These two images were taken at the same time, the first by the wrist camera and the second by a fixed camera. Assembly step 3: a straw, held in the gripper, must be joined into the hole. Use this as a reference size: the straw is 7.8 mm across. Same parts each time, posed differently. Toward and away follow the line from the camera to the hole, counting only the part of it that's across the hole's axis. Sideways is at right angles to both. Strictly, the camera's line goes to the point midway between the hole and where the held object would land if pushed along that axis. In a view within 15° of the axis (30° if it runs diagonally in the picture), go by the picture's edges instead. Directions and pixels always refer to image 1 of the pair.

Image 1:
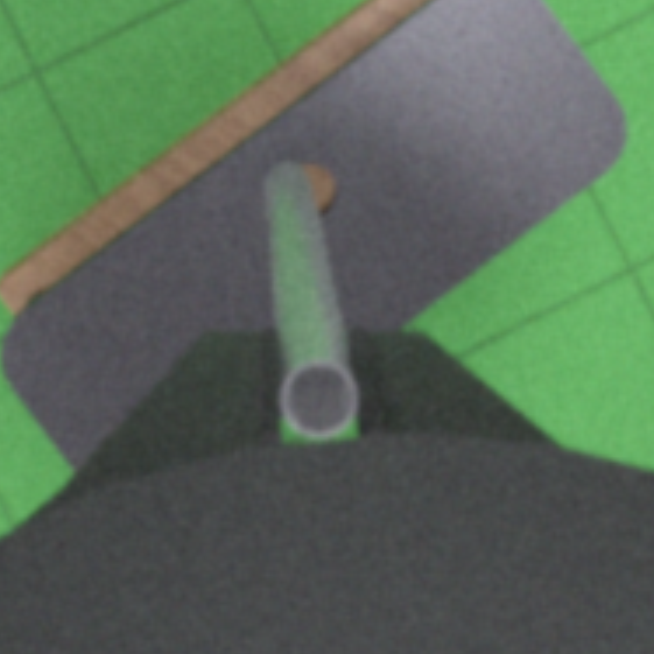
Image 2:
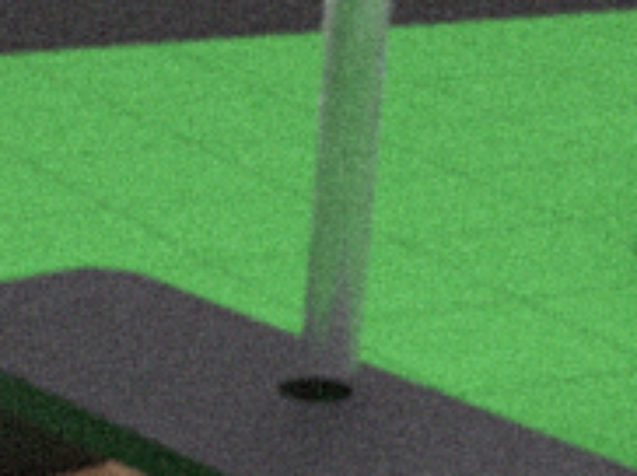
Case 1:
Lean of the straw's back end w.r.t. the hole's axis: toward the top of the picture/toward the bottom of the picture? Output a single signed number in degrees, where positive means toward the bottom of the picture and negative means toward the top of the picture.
-1

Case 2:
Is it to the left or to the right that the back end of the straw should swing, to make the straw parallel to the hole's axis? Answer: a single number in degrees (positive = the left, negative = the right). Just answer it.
0

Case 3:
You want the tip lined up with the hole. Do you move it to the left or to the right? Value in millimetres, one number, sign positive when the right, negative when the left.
+3

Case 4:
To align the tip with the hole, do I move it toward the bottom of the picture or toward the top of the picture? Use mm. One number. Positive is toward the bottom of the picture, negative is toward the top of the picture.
+2

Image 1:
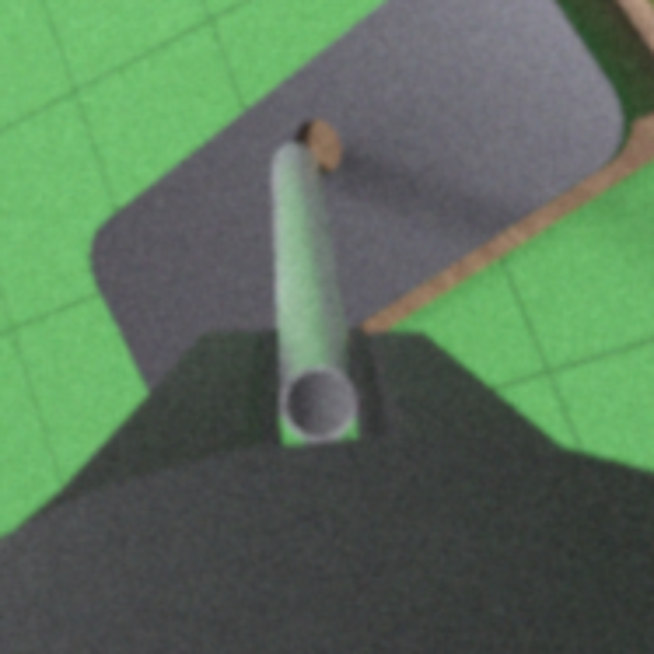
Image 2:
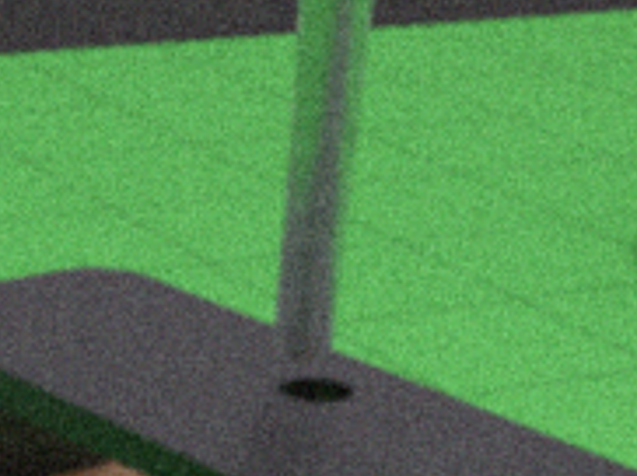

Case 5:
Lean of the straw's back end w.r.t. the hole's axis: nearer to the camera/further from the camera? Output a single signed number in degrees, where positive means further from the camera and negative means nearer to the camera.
-33

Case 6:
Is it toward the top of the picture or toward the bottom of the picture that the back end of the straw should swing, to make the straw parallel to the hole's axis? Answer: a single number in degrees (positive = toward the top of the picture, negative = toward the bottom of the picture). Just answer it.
+13

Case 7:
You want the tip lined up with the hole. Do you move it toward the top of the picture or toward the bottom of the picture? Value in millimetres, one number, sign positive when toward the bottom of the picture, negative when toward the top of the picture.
-2

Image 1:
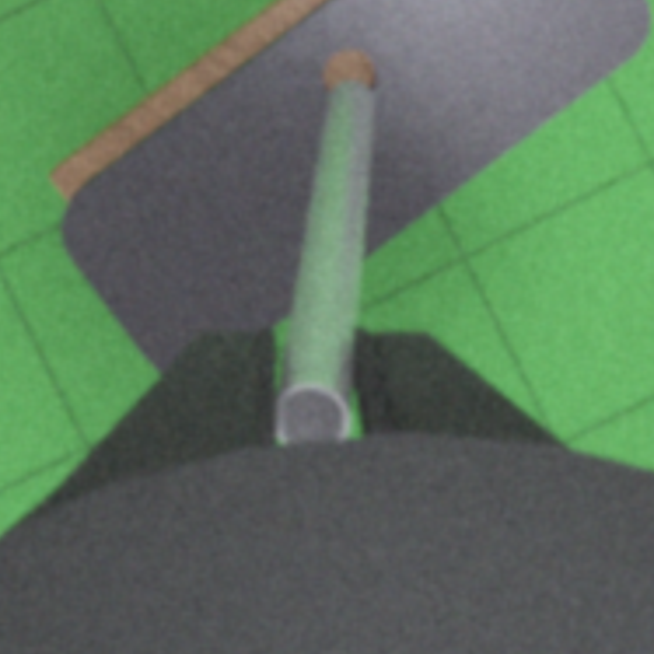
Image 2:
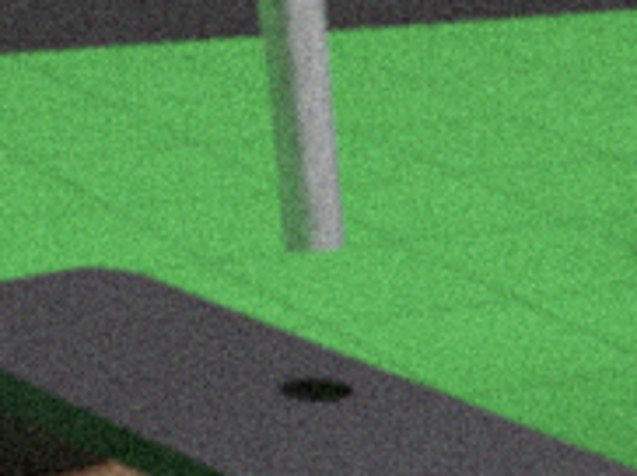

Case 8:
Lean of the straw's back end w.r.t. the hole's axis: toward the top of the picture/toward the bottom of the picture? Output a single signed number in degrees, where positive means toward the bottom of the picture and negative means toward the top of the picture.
+8

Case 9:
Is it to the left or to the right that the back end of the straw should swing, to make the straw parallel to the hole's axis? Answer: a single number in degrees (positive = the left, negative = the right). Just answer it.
-6

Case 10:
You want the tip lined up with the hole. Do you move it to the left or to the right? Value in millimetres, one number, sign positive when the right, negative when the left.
+1

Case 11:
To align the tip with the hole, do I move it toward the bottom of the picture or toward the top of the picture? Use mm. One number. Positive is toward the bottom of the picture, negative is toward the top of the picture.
-1

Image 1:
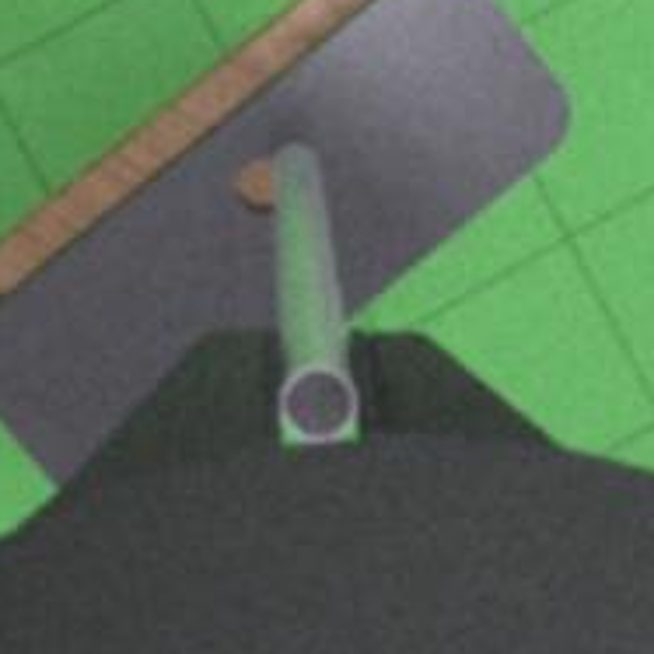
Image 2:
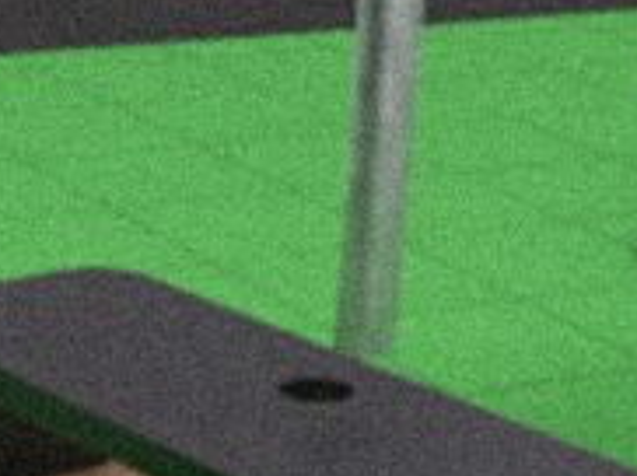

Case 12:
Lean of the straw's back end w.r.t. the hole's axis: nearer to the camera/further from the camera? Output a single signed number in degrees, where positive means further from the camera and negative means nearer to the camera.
-3

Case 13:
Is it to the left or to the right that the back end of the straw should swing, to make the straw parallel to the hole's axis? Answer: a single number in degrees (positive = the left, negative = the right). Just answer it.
-4

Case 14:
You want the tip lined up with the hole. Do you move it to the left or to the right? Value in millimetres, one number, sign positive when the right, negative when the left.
-6

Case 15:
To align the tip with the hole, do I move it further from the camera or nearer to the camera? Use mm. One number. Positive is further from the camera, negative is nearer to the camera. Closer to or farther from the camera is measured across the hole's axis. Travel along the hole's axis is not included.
+4

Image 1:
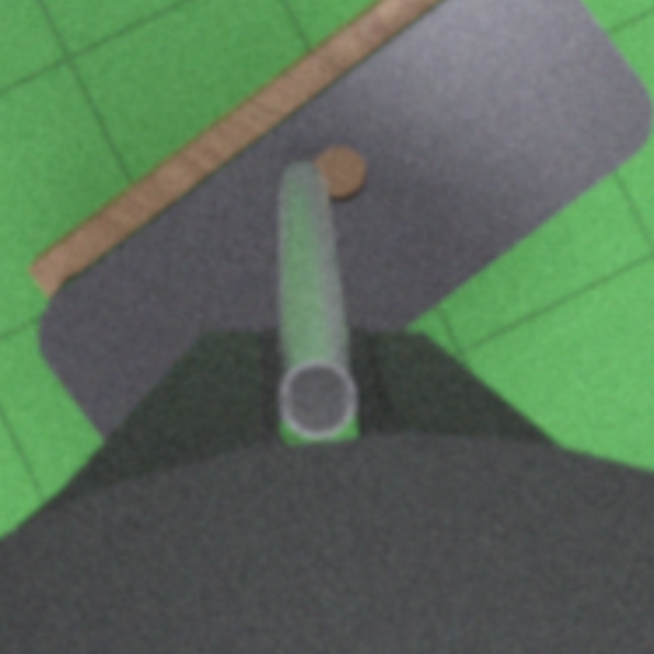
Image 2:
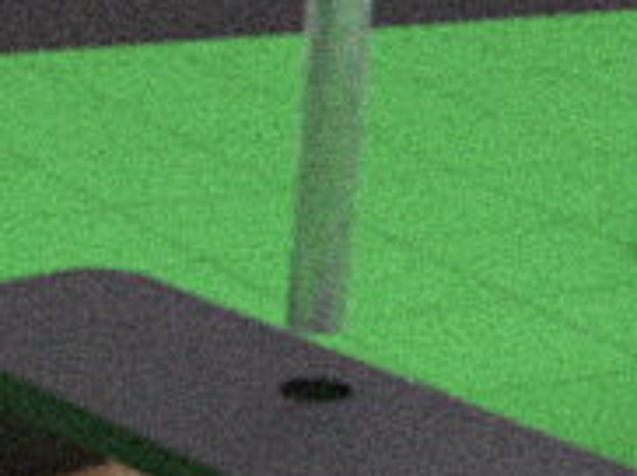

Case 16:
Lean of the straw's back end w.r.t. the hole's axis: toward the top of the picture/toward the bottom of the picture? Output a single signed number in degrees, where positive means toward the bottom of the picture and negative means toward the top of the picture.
-2

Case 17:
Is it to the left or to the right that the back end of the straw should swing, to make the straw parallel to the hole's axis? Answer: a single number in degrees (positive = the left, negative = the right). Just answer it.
-1

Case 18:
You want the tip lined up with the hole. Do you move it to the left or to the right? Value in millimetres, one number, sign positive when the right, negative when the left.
+7

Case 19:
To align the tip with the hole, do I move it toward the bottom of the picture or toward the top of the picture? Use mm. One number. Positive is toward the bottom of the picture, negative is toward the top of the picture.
0

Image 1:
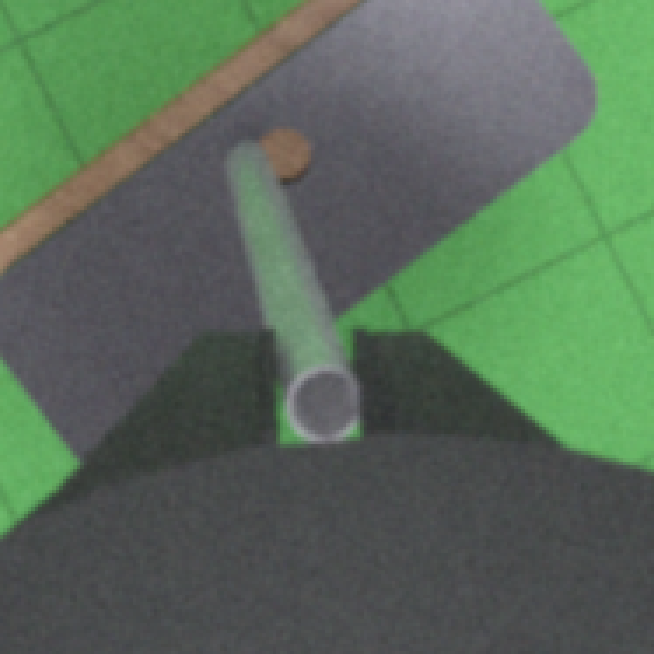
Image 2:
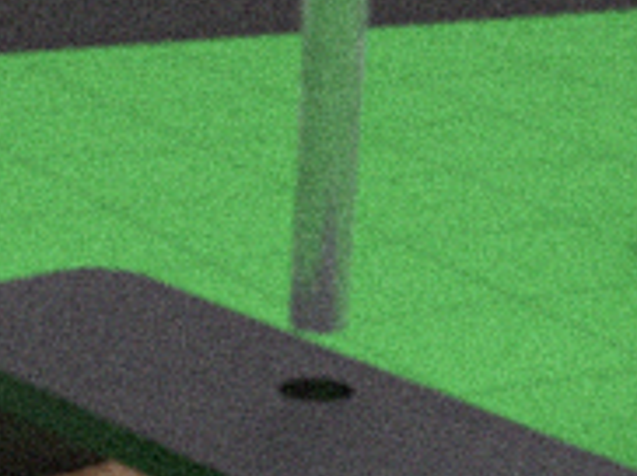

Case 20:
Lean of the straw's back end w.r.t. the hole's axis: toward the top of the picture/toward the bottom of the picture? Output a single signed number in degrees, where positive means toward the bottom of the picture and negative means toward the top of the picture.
0

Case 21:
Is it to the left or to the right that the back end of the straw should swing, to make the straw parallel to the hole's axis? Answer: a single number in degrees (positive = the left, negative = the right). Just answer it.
+5

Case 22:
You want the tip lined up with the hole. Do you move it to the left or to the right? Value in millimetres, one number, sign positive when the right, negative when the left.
+6

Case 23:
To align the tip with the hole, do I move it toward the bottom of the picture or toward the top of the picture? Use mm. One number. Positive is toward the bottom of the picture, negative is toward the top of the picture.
0
